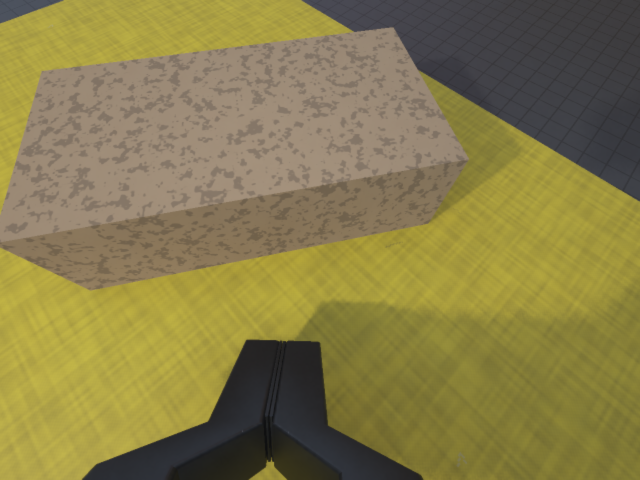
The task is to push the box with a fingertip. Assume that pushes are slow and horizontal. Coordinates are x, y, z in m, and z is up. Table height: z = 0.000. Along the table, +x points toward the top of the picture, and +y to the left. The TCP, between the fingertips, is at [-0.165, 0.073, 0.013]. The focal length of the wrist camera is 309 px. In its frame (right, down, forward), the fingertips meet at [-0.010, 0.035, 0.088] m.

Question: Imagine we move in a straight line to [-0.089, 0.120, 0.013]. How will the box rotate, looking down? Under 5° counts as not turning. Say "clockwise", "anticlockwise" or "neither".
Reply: clockwise

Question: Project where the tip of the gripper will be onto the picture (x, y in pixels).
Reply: [173, 156]

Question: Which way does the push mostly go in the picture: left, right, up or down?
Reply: up

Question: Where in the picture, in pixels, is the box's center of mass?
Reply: [248, 152]

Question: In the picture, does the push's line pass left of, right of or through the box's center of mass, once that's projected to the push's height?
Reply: Left of it
